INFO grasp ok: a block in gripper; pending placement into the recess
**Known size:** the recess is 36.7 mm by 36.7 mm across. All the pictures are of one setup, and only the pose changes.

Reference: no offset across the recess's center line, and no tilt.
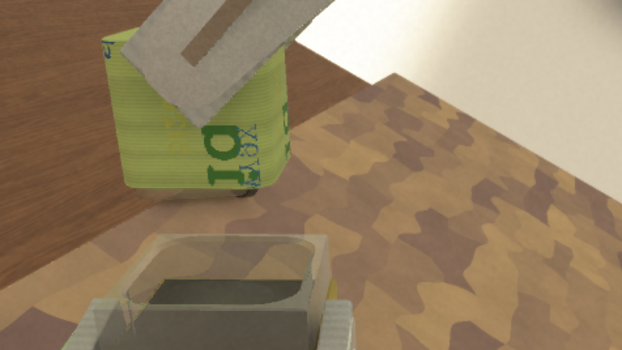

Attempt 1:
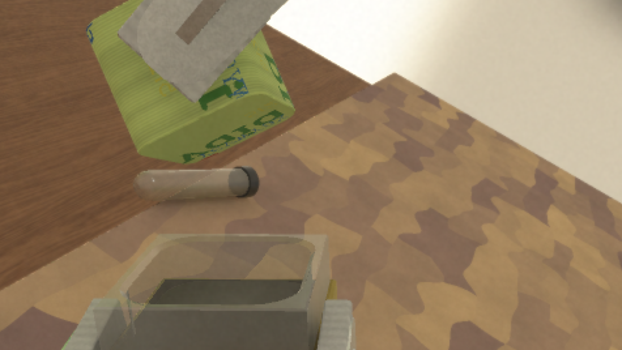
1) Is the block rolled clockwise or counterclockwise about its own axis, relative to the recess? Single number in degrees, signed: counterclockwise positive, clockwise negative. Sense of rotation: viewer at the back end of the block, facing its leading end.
-4
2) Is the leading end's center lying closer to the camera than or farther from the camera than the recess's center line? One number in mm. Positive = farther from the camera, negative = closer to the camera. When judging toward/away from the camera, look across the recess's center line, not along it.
+8.9
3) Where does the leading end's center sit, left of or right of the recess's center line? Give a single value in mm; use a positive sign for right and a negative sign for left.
+2.6
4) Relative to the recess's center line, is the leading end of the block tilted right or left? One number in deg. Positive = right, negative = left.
+17
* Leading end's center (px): (221, 132)
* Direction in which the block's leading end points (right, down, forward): [0.39, 0.92, 0.02]

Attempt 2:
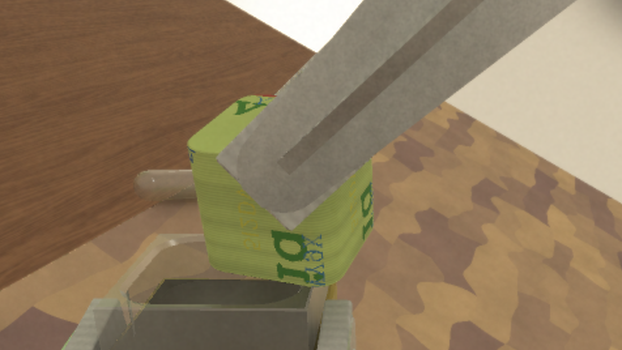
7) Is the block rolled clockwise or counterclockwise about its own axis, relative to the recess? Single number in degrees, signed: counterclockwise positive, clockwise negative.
-16
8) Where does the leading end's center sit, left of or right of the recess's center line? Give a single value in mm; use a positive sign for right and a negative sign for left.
+15.8
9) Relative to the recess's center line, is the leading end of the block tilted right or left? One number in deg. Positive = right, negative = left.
+3
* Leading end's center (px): (294, 242)
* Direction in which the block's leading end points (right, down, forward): [0.01, 0.81, 0.59]

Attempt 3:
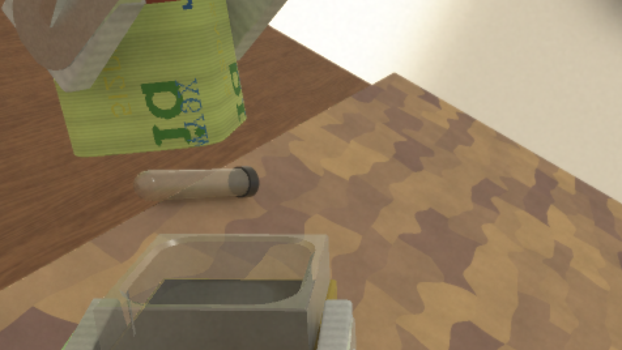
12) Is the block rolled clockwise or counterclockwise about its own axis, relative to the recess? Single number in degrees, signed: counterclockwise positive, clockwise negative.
0
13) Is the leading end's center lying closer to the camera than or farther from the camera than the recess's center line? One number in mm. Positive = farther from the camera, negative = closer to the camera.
+3.2
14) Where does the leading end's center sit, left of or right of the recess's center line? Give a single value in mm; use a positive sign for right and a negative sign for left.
-8.7
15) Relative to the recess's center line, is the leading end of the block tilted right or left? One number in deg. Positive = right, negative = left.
+5
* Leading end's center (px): (165, 135)
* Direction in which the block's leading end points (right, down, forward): [0.10, 0.91, 0.41]

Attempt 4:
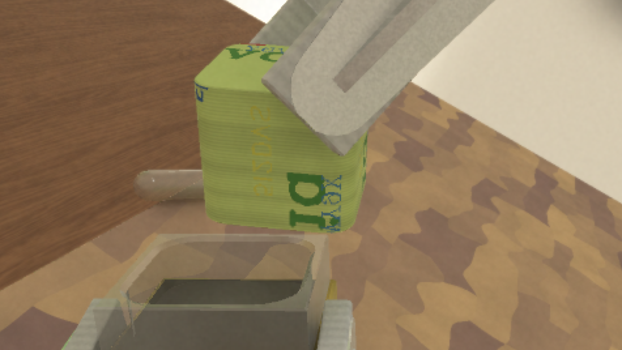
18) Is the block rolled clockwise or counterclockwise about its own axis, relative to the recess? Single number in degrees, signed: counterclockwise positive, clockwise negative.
-3
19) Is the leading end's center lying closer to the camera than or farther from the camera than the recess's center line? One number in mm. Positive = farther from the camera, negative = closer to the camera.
-4.3
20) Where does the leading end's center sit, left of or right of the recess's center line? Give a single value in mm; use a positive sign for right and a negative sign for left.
+15.5
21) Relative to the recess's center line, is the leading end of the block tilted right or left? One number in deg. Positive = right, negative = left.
-2
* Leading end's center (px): (290, 196)
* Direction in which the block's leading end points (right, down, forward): [-0.06, 0.83, 0.55]
